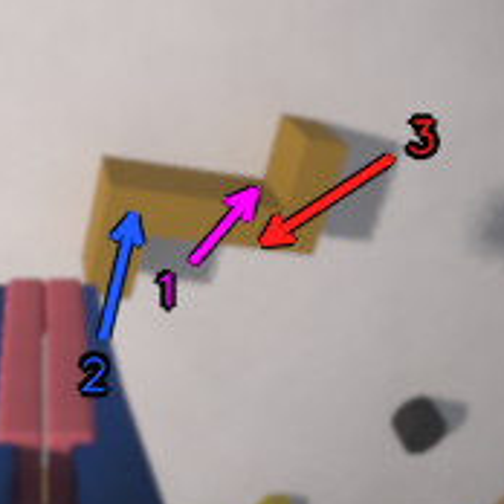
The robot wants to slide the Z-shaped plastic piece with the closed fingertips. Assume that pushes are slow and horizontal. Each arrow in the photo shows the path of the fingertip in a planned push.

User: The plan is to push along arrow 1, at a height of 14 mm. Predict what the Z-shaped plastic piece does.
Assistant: It slides, and turns counterclockwise by about 10° (seen from above).
